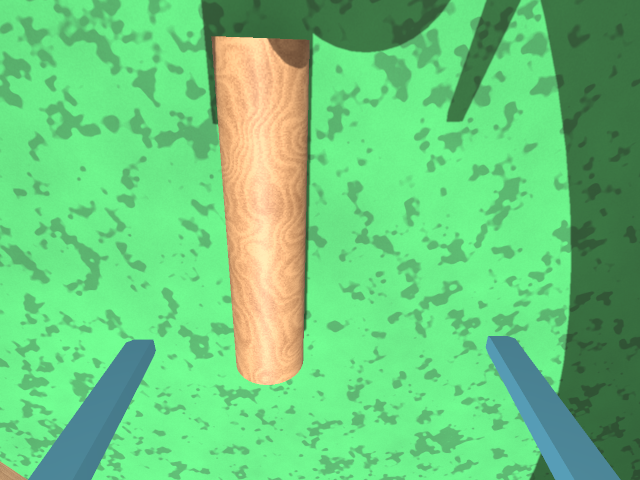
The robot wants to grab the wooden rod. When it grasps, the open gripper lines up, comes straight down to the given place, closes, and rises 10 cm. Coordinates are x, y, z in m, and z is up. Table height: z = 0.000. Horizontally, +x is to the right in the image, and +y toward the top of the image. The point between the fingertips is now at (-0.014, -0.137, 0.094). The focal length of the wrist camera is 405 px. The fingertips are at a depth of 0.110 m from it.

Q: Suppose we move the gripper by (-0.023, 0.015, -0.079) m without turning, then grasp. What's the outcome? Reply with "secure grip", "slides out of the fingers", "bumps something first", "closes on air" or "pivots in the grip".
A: secure grip

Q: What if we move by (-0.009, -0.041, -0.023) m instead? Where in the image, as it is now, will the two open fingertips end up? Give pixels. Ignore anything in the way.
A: (174, 390) and (419, 387)

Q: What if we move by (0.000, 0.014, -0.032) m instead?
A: (182, 245) and (457, 243)
